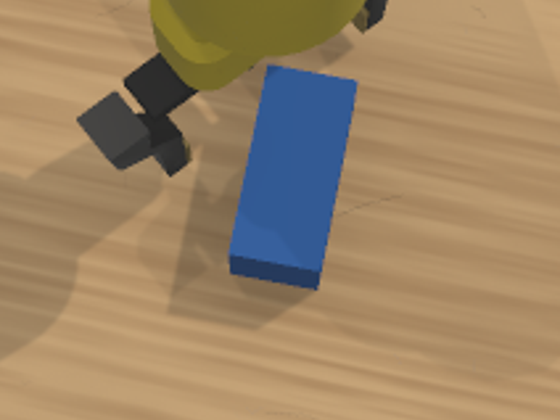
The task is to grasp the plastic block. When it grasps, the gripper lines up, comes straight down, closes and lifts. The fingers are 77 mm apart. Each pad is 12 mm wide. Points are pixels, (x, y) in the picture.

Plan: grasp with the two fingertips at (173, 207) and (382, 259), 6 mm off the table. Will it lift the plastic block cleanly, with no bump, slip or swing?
Yes
